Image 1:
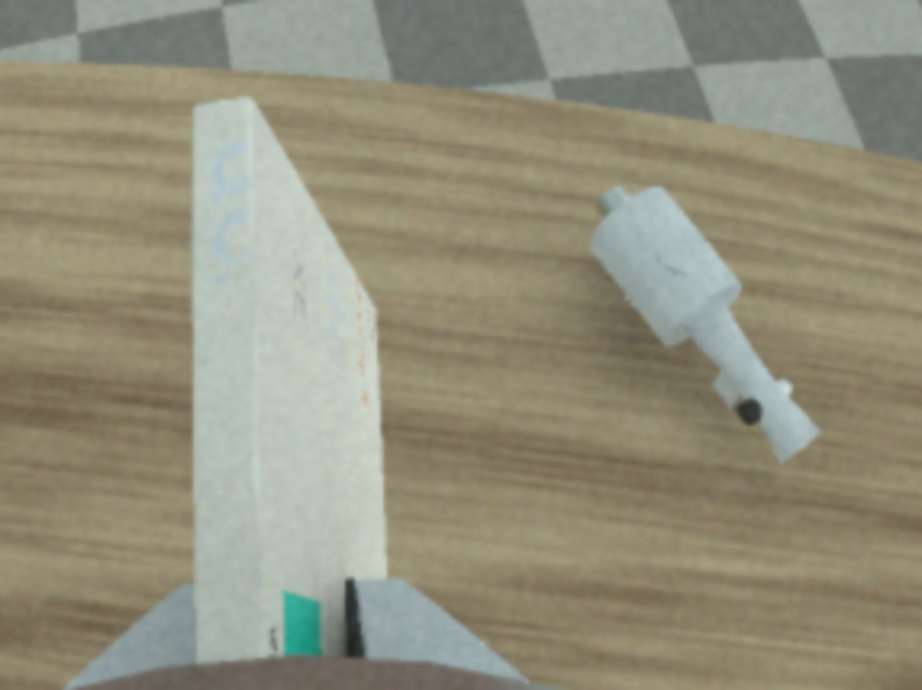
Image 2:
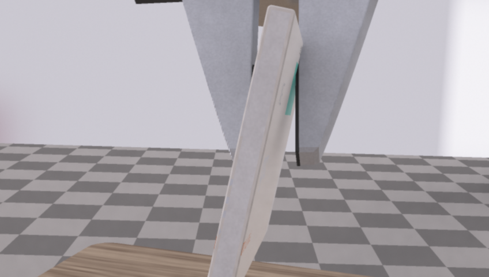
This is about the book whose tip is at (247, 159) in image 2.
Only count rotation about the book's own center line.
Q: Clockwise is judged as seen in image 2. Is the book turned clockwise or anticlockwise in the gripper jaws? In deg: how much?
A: 14° clockwise
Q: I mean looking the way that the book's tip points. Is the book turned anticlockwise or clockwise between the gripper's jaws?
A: anticlockwise
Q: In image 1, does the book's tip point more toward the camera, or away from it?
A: away
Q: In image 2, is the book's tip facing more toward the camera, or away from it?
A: toward
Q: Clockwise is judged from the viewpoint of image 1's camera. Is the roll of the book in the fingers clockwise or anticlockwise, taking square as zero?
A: anticlockwise
